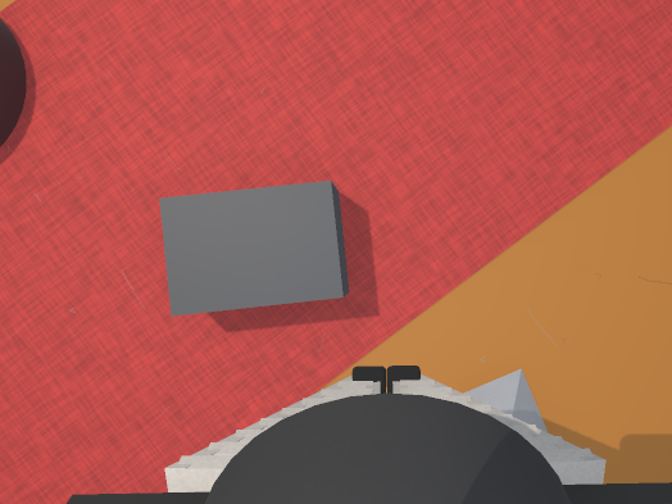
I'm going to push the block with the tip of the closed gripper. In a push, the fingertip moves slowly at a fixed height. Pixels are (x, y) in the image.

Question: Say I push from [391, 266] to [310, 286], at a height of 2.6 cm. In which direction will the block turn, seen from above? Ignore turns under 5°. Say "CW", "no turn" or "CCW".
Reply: CW
